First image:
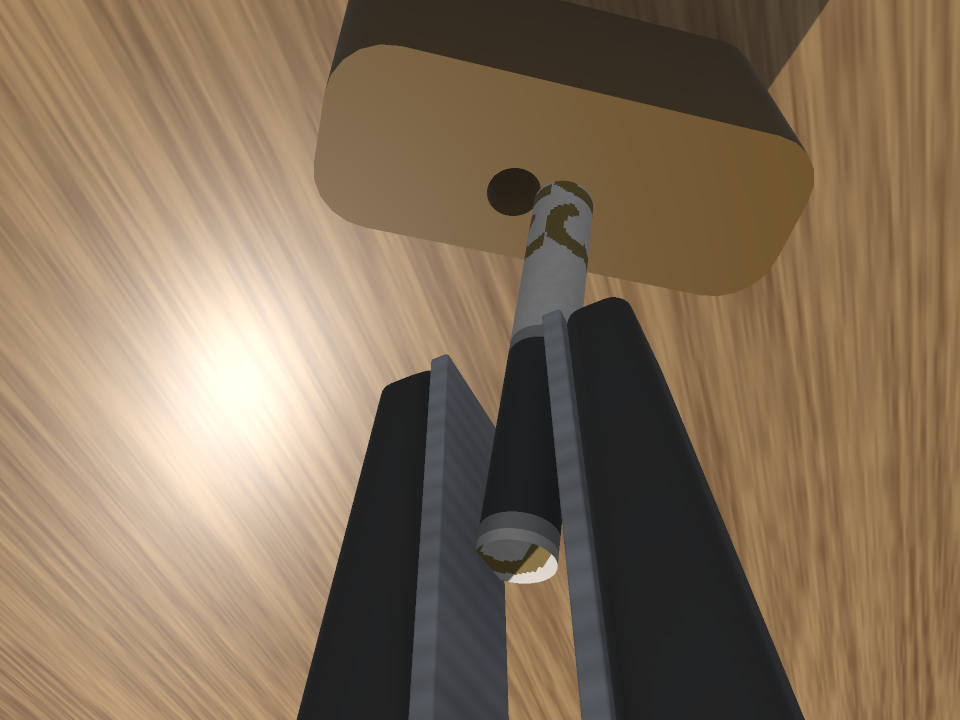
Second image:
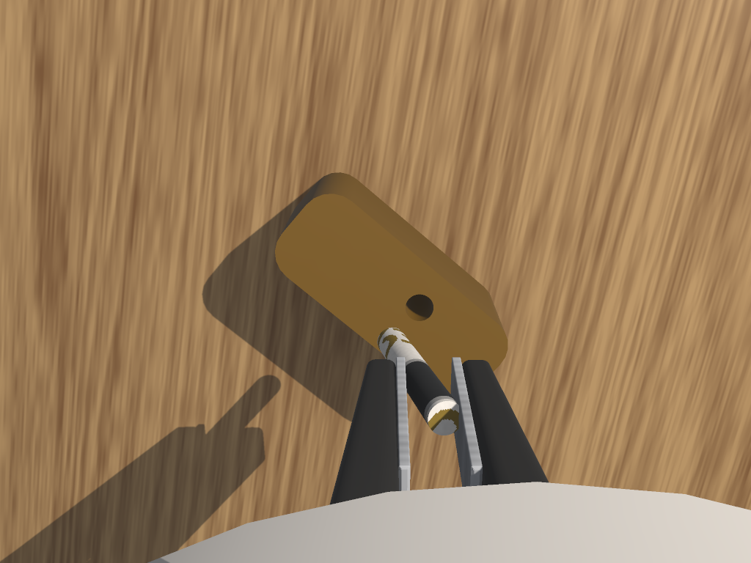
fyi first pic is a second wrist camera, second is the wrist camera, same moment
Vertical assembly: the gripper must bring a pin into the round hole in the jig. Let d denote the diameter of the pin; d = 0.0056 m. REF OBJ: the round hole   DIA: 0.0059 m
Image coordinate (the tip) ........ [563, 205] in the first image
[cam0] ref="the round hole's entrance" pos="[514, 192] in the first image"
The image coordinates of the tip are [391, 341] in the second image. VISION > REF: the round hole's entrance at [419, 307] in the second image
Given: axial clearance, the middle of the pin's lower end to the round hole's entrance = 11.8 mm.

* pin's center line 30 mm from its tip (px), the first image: [529, 461]
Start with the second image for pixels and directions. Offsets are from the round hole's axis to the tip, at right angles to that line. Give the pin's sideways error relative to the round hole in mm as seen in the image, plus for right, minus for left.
-6 mm
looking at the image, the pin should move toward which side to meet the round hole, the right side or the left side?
the right side
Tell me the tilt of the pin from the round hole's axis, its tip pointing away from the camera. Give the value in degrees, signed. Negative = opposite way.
2
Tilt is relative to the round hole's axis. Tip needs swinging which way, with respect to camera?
Toward the camera.
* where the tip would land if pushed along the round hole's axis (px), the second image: [391, 321]
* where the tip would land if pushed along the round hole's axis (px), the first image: [553, 147]
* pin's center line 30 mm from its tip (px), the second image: [431, 397]
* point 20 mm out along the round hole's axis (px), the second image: [423, 342]
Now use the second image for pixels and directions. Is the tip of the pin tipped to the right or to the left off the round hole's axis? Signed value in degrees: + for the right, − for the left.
-12
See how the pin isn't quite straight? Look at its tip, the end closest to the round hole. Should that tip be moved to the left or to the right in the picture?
Right
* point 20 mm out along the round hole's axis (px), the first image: [525, 302]
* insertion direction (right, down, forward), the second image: [0.01, -0.29, 0.96]
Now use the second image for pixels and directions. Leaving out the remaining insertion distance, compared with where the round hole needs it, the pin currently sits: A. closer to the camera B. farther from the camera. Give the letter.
B
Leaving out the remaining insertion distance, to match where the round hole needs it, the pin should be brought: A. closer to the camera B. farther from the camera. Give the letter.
A
